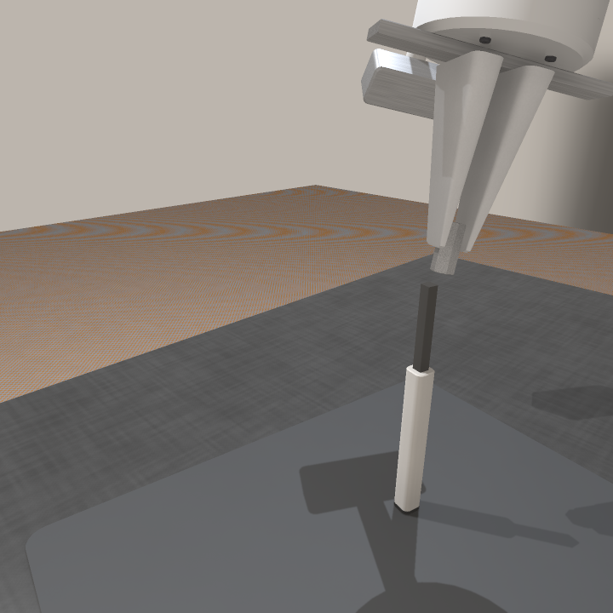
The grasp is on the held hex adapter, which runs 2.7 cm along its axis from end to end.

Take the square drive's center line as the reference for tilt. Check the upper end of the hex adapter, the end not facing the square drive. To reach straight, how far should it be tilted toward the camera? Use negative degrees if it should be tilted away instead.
11°

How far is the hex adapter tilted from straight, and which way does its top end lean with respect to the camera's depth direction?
11 degrees, top end away from the camera

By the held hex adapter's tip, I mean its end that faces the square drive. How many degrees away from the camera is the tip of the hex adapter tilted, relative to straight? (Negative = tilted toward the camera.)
-11°

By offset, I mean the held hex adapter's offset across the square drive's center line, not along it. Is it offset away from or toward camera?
Away

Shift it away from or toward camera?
Toward

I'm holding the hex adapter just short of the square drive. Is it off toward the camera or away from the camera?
It's off away from the camera.

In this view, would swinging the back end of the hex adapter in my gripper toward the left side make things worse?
No

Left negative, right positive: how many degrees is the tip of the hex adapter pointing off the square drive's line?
-8°

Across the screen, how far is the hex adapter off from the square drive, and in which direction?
5 mm to the right
